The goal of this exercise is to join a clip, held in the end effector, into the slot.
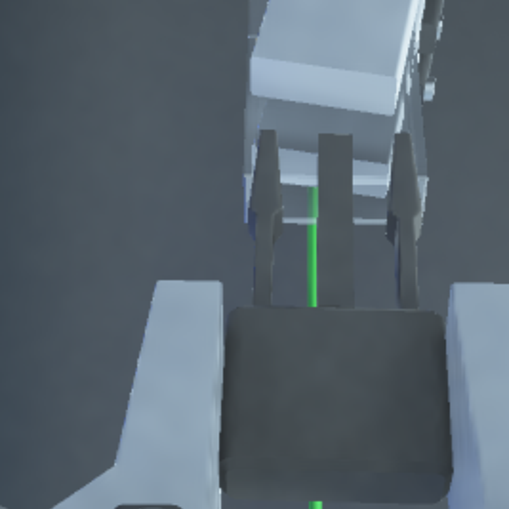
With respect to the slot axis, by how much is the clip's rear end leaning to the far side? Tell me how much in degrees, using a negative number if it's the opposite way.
4
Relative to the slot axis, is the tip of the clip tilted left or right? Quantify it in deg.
right, 1°
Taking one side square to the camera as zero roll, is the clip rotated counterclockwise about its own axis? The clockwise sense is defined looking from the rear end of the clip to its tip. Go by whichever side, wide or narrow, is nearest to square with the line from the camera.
no
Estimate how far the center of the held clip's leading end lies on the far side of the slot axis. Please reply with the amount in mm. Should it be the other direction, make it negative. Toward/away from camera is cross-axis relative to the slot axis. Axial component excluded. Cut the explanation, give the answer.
-14.7
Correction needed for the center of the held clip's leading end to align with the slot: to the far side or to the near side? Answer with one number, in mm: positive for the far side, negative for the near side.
14.7
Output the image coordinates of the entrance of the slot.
[334, 201]
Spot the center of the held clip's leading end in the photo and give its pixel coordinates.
[334, 147]
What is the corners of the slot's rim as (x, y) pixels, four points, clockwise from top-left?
[254, 184], [416, 185], [412, 219], [254, 217]
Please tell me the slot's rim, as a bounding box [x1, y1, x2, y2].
[254, 184, 416, 219]
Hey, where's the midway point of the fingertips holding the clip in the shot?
[333, 351]
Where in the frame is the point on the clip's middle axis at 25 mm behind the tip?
[334, 296]
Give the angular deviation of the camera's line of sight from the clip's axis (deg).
49°
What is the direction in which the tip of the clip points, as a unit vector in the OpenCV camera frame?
[0.03, -0.79, 0.61]
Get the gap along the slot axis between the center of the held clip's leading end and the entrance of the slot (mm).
3.2 mm
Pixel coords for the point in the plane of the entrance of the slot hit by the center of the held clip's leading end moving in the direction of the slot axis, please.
[334, 131]
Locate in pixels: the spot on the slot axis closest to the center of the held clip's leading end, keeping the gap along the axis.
[334, 217]
